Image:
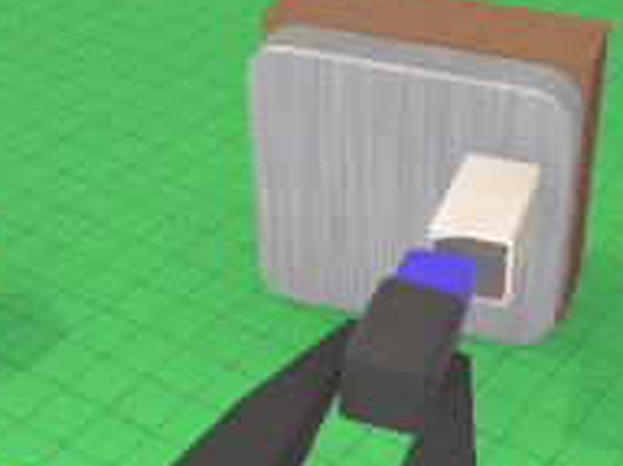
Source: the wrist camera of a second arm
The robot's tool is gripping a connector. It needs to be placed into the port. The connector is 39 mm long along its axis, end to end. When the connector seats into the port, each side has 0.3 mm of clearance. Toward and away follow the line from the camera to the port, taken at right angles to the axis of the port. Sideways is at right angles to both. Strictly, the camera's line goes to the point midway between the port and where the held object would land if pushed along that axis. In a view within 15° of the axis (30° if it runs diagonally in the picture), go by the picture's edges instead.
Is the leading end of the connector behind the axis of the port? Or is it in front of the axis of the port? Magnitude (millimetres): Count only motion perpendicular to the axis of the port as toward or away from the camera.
2.2 mm in front
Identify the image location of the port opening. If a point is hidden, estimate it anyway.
(468, 267)
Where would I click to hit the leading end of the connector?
(439, 276)
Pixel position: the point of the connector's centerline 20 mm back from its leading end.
(411, 334)
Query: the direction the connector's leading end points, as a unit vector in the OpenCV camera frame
[0.22, -0.54, 0.81]
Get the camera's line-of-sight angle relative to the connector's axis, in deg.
39
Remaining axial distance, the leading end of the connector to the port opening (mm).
9.7 mm
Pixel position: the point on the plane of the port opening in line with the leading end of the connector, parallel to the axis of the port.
(451, 250)
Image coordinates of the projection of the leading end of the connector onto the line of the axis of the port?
(457, 293)
